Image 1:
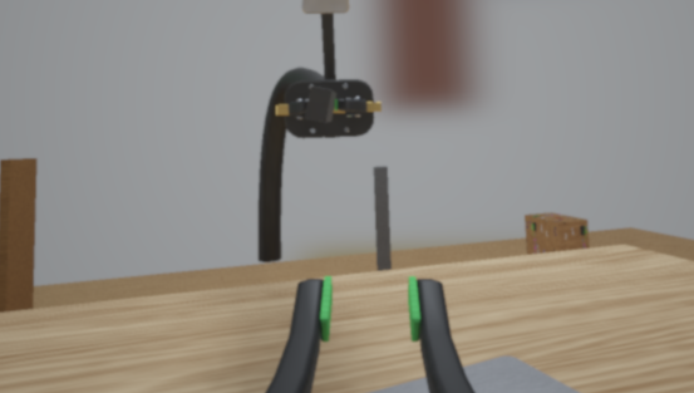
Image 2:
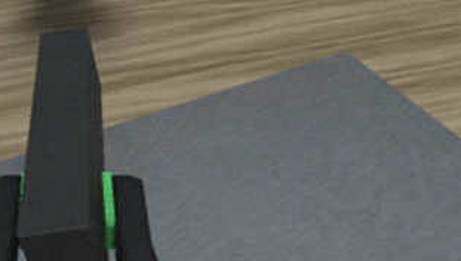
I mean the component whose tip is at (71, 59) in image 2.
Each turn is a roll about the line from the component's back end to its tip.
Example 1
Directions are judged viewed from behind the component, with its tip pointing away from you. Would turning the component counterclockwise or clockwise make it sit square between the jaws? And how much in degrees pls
Clockwise, 12 degrees

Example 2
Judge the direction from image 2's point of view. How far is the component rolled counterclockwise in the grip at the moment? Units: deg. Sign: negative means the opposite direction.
12
